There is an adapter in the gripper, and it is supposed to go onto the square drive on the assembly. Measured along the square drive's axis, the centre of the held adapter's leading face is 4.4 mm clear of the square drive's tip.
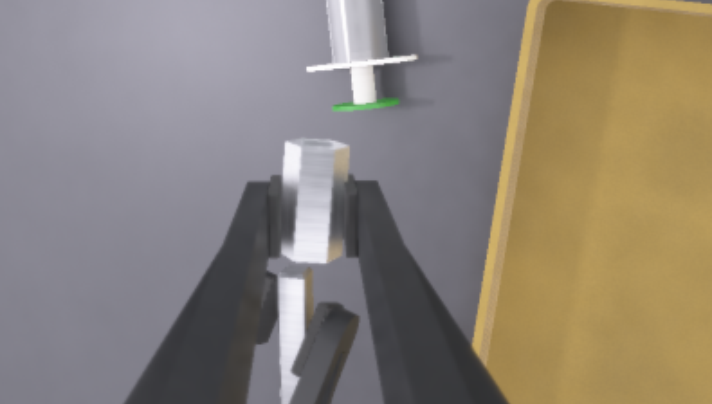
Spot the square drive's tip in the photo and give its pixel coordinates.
(295, 269)
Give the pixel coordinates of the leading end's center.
(309, 254)
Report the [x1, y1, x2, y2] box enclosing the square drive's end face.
[279, 264, 310, 274]
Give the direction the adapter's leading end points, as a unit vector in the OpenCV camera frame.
[-0.07, 0.99, 0.07]
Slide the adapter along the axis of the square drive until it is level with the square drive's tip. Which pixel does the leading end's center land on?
(310, 273)
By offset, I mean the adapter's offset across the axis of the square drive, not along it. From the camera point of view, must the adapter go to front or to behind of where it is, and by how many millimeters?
To behind, 3 mm
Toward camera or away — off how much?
3 mm toward the camera.
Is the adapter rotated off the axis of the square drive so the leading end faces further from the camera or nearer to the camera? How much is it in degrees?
Nearer, 1.0°
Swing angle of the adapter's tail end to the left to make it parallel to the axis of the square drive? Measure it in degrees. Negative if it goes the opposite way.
+5.4
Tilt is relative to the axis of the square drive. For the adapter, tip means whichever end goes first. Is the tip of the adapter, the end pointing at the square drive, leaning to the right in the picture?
No
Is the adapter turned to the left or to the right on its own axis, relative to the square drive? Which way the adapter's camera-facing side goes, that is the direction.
Right
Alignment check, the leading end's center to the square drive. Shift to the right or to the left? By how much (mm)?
Left, 3 mm
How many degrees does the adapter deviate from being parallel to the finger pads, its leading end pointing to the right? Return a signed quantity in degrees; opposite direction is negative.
-4.9
